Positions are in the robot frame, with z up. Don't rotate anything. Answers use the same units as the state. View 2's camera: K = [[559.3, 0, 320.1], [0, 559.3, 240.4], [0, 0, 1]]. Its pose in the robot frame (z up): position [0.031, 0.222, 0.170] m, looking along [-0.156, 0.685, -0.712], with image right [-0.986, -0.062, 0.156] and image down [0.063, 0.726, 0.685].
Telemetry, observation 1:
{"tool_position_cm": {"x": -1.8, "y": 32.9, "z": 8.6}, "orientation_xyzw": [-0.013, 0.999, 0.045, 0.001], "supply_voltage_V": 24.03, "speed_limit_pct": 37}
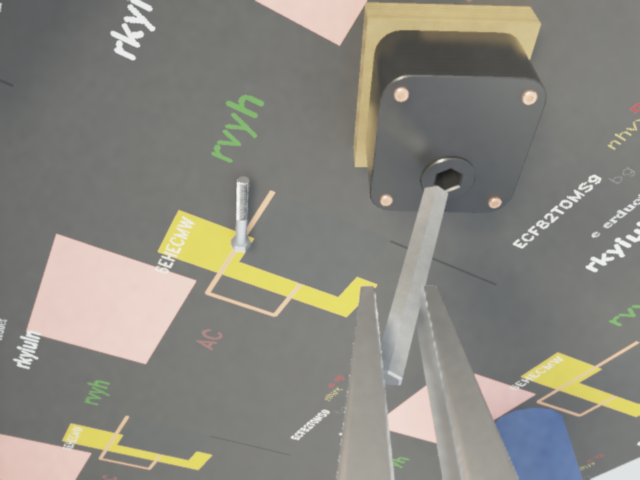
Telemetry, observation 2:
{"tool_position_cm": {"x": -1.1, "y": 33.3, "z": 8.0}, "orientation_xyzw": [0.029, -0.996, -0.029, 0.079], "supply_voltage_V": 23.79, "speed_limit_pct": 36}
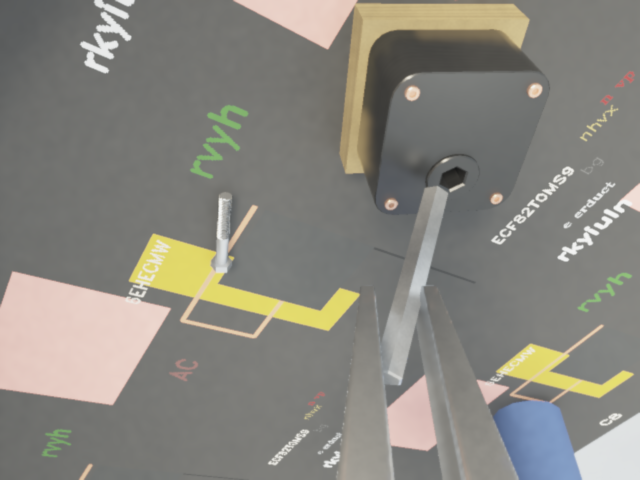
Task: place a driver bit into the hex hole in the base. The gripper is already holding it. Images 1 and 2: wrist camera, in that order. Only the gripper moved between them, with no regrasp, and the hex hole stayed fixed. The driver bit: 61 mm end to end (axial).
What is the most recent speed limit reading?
36%
